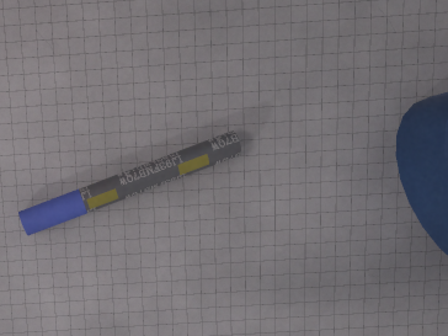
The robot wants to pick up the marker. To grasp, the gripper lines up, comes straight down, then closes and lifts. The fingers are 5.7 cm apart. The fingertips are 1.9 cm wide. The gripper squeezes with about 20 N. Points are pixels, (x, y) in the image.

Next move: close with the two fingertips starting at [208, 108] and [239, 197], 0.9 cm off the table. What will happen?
It's held firmly, and lifts cleanly.
